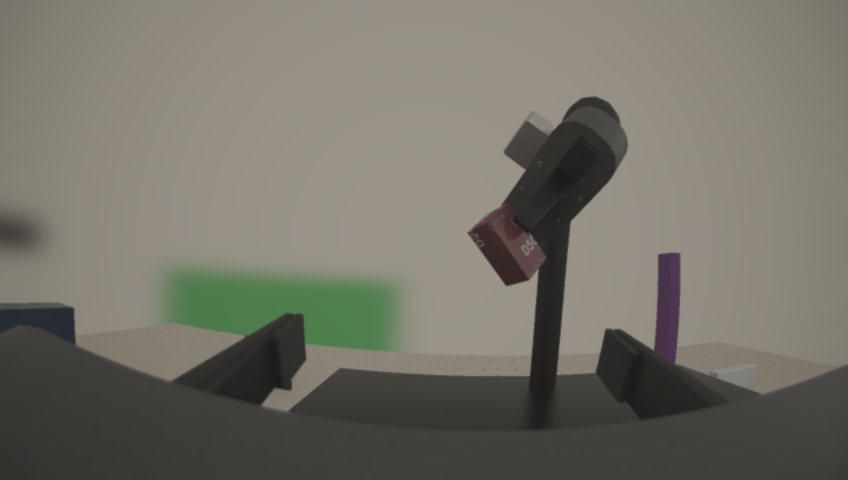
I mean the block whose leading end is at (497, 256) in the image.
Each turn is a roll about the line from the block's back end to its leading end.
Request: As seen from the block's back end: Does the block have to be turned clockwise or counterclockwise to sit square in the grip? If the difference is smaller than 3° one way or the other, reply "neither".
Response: clockwise
